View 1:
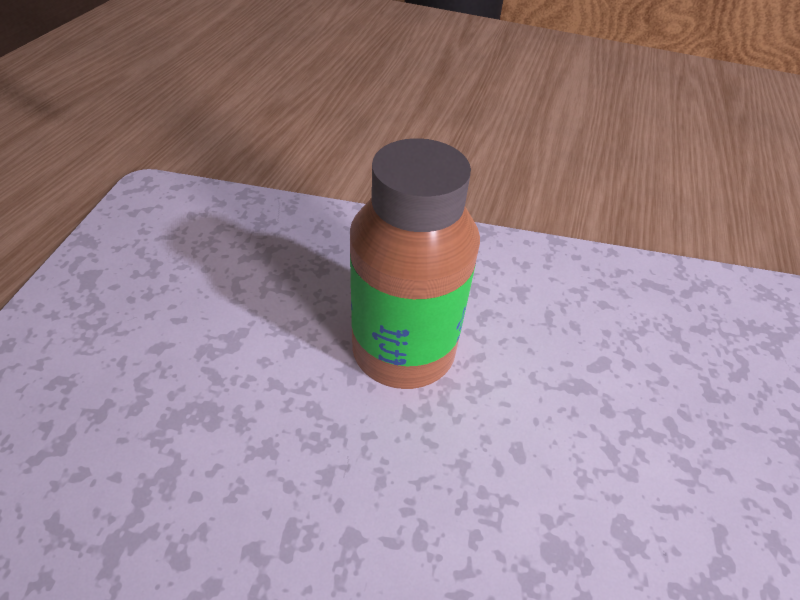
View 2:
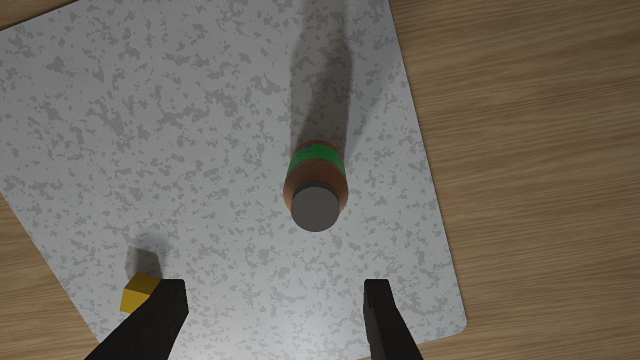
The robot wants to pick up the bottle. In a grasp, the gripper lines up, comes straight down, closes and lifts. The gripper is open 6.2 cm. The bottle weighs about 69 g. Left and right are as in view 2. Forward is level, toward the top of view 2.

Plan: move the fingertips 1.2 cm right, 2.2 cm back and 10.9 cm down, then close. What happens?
It slips out of the fingers as they lift.

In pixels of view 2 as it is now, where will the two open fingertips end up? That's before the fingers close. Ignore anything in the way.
(265, 219) and (362, 218)

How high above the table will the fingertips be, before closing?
6.0 cm

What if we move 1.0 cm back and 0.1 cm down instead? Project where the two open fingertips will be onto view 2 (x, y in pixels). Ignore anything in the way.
(190, 317) and (361, 317)

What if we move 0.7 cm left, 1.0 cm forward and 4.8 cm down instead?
(204, 213) and (338, 213)

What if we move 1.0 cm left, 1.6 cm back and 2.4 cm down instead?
(186, 292) and (332, 292)

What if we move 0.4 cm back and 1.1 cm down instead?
(198, 286) and (360, 286)
